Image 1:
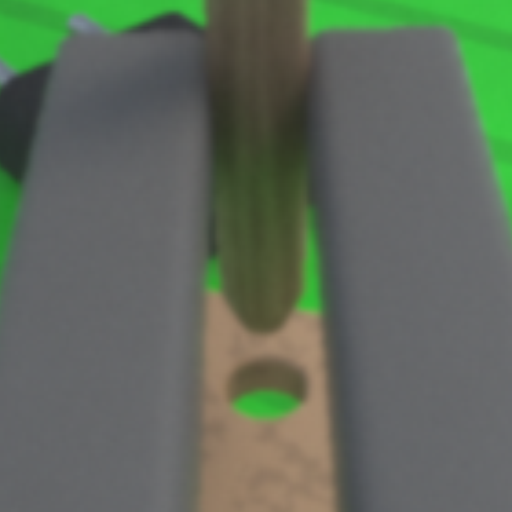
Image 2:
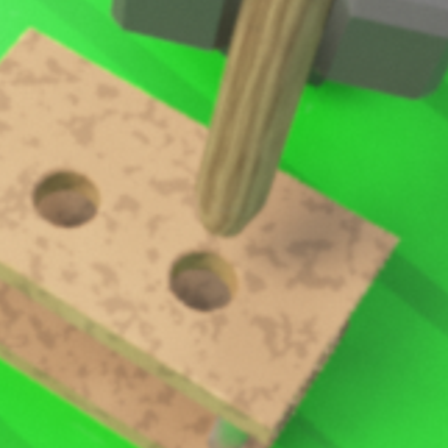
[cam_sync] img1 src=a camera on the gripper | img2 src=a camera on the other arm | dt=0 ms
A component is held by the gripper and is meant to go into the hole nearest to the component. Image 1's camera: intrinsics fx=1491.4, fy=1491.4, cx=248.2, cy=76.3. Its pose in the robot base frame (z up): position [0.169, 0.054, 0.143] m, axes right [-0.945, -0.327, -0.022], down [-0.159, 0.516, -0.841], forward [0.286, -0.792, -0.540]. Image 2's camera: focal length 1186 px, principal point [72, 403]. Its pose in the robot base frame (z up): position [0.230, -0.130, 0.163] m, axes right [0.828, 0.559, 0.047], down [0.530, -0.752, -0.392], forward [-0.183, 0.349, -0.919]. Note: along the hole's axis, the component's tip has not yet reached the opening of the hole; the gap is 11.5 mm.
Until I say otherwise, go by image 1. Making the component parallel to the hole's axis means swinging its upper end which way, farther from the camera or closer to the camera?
Farther
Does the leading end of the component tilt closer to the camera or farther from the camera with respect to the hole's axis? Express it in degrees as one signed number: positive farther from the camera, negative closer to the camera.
+12
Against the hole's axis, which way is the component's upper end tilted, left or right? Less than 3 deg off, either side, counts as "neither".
neither
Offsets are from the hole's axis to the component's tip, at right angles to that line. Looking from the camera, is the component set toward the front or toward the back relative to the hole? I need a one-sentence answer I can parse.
It is set toward the front.
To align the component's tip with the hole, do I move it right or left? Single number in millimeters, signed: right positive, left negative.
0
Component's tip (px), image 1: [263, 314]
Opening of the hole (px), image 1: [265, 385]
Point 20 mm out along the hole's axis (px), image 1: [262, 237]
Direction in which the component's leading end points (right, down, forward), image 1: [0.02, 0.71, 0.70]
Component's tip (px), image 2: [222, 221]
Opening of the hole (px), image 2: [204, 279]
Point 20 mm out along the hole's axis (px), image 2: [231, 192]
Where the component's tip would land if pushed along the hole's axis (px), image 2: [207, 268]
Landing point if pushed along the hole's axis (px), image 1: [265, 396]
